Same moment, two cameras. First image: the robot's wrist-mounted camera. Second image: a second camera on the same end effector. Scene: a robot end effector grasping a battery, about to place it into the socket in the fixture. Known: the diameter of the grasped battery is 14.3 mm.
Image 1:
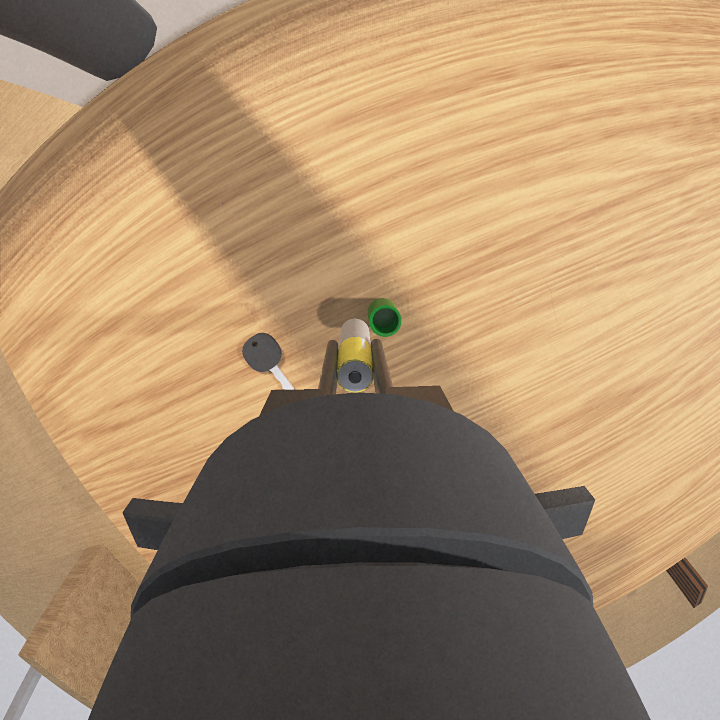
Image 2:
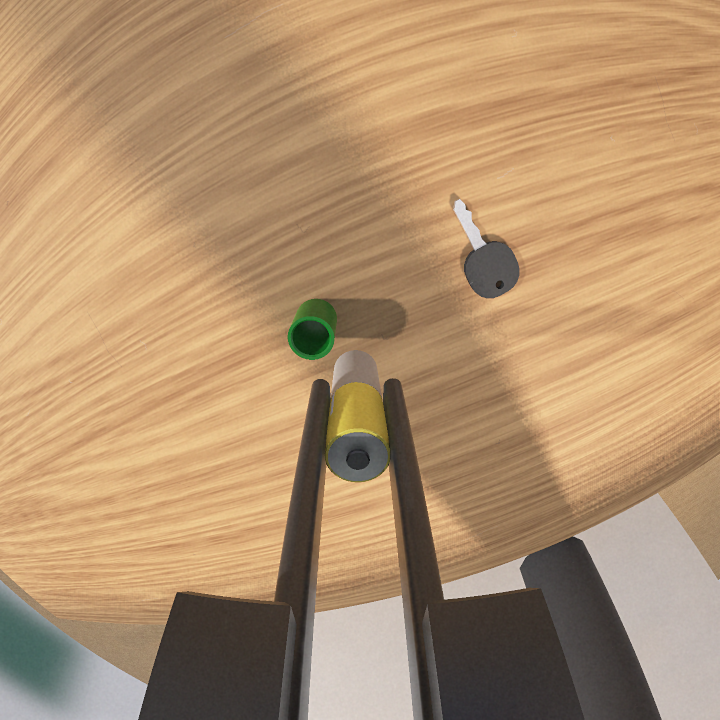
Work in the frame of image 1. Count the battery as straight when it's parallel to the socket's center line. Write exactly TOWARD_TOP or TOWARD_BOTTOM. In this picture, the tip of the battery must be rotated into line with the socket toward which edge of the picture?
TOWARD_BOTTOM

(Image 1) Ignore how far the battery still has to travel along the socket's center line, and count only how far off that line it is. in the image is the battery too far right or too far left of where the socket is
too far left

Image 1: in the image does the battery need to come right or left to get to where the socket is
right
